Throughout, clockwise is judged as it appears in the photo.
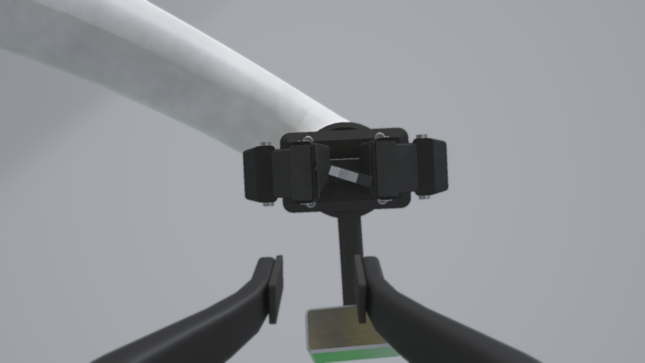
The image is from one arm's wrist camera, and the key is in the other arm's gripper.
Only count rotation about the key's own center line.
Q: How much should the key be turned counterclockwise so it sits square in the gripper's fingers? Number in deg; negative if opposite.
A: +20
